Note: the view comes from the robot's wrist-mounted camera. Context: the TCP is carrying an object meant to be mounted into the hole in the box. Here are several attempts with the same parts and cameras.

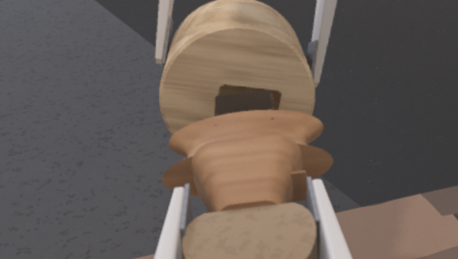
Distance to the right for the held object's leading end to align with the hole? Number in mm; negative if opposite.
1

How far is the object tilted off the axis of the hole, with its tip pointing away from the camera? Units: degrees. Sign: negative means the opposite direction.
-4

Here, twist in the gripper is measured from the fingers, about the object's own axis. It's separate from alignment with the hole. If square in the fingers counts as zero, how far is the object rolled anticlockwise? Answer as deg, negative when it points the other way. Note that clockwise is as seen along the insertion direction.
4

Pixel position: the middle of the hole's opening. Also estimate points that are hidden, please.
(248, 110)

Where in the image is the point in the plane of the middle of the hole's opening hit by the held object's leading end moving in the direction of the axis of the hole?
(244, 103)

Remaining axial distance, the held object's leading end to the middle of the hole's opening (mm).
5 mm

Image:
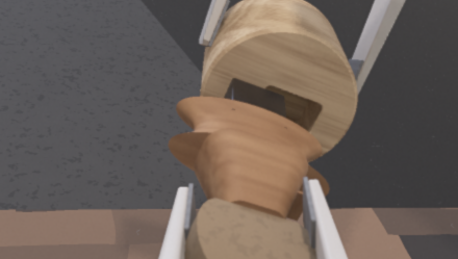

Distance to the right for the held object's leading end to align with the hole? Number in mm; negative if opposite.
10

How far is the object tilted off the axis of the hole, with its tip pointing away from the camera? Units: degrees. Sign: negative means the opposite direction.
-3

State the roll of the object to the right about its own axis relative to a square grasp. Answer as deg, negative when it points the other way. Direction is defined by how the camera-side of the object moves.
24

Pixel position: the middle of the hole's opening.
(286, 115)

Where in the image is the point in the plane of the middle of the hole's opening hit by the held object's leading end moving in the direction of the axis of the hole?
(251, 101)

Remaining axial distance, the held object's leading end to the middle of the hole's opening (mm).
1 mm

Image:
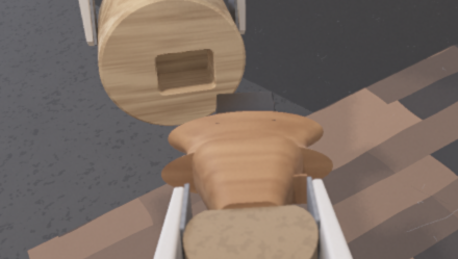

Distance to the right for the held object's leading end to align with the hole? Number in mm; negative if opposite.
-14

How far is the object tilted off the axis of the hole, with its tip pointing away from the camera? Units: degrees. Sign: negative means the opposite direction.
7

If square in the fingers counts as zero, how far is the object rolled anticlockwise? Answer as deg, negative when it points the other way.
0

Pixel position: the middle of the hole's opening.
(186, 72)

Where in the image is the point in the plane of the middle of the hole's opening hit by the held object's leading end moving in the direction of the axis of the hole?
(227, 68)

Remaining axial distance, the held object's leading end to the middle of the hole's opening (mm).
28 mm

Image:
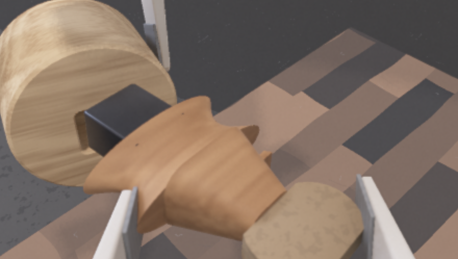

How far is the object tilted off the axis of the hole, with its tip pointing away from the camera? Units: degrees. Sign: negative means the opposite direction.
-14

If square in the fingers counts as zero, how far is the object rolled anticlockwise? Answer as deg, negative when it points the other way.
-9

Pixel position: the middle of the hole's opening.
(111, 125)

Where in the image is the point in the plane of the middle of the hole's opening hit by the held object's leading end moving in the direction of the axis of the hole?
(97, 89)

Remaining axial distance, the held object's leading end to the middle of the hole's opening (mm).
14 mm

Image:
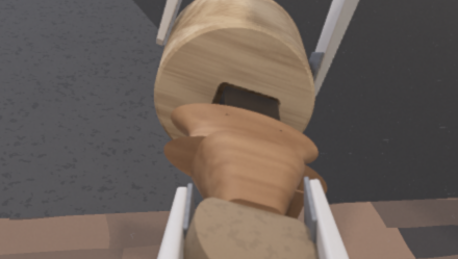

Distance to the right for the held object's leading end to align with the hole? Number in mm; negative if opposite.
-1

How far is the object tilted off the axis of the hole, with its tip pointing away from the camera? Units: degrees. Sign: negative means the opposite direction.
0

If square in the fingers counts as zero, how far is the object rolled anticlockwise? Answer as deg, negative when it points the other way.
-22

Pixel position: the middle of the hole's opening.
(243, 111)

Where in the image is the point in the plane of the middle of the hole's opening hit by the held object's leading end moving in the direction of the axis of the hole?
(245, 109)

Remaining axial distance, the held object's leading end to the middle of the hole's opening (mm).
0 mm
